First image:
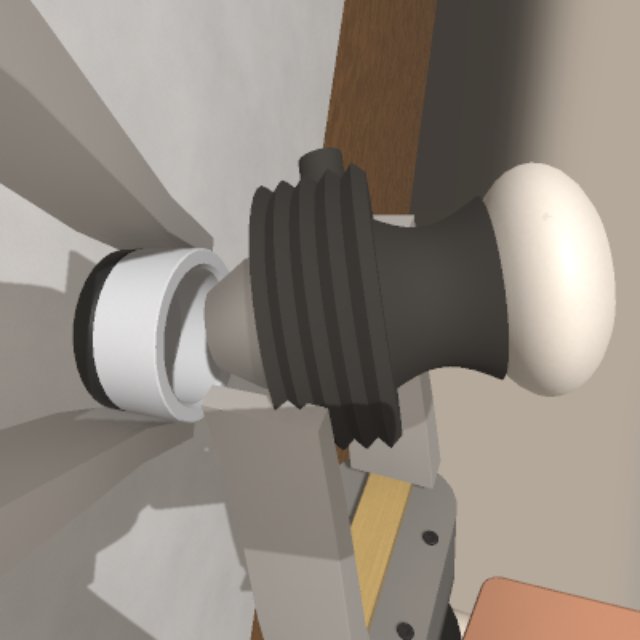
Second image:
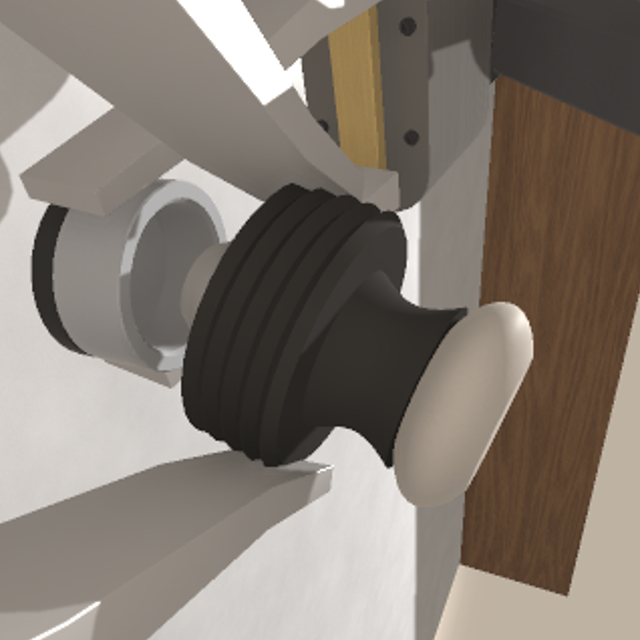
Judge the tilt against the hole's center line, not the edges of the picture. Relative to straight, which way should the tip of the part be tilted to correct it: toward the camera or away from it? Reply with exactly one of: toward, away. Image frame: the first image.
away
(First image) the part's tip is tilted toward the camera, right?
yes
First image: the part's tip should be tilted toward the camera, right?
no
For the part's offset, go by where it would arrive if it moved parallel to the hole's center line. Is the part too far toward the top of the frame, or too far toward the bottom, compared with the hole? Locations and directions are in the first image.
Too far toward the top
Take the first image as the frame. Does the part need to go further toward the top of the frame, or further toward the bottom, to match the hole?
Further toward the bottom
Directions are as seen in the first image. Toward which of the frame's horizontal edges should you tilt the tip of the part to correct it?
Toward the top edge
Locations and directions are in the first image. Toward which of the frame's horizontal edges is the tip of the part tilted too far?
Toward the bottom edge
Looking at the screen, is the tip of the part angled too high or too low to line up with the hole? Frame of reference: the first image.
Too low
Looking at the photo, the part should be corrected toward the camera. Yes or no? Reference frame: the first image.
No
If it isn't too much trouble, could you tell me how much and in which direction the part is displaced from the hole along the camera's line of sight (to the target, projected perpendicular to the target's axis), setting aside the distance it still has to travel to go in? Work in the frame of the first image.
2 mm toward the camera
